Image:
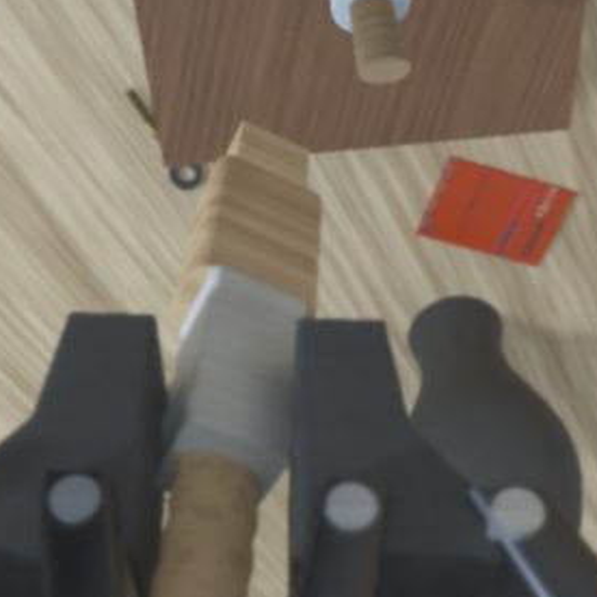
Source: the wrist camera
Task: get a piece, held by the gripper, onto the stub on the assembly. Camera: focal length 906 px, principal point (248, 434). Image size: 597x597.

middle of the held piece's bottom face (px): (266, 155)
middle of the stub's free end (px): (384, 70)
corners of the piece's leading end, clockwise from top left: (243, 118), (311, 150), (288, 191), (223, 160)
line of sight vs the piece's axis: 28°
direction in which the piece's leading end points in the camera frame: [0.09, -0.71, 0.70]
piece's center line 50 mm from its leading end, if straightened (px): (259, 334)
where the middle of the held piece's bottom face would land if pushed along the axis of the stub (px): (267, 148)

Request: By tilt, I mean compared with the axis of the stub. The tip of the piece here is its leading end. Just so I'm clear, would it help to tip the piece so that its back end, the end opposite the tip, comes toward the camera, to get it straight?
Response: Yes

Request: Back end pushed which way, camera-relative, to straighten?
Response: Toward the camera.

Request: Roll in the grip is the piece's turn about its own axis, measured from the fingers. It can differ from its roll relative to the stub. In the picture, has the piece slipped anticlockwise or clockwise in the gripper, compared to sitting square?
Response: clockwise

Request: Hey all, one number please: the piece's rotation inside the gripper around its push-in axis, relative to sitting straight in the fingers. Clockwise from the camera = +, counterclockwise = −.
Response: 24°

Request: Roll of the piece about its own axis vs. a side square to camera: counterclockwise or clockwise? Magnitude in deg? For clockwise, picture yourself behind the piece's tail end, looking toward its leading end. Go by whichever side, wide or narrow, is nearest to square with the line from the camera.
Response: clockwise, 17°

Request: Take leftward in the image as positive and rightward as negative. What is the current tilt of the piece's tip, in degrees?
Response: -3°

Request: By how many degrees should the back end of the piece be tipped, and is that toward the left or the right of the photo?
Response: 3°, toward the right.

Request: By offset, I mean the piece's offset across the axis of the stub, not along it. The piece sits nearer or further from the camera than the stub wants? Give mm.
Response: Further, 10.7 mm.

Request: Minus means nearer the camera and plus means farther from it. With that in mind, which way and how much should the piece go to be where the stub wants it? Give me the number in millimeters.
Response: -10.7 mm

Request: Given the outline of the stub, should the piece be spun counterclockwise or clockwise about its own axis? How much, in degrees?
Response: counterclockwise, 31°

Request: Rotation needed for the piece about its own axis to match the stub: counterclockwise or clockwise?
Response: counterclockwise
